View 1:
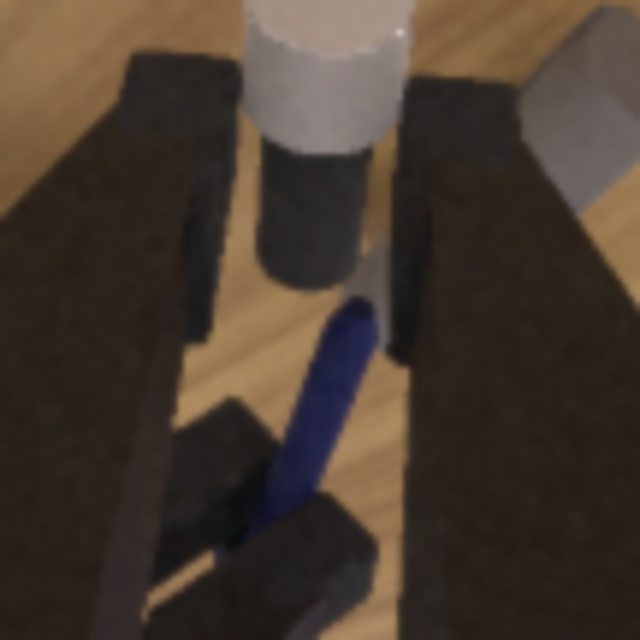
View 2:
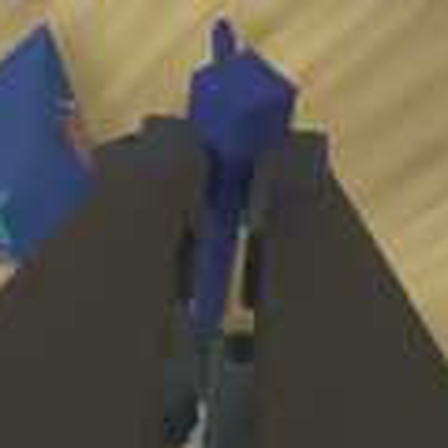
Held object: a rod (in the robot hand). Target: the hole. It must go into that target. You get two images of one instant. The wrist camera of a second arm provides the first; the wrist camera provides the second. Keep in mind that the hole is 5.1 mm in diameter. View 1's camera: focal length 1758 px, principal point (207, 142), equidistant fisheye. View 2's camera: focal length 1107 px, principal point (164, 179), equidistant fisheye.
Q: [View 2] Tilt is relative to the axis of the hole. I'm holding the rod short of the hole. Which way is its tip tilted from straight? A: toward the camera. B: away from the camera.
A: B
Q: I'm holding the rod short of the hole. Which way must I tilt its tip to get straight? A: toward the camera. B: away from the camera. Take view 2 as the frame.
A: A
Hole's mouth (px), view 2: (244, 348)
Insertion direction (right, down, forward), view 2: [-0.06, 0.83, 0.56]
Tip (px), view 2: (205, 324)
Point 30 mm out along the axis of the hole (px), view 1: (286, 469)
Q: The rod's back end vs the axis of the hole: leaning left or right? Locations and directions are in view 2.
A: Right
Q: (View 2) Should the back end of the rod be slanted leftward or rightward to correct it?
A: It should be slanted leftward.
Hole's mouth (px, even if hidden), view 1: (307, 254)
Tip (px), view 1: (360, 308)
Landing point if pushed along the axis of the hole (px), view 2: (204, 338)
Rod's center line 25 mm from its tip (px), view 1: (284, 505)
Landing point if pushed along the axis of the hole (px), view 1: (362, 289)
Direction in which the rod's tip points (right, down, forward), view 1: [0.19, -0.72, -0.67]
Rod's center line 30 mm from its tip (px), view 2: (236, 139)
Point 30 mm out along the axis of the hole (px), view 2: (272, 133)
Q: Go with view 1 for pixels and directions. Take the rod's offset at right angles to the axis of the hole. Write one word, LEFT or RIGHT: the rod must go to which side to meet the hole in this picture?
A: LEFT
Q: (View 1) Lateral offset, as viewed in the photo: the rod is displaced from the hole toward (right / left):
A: Right
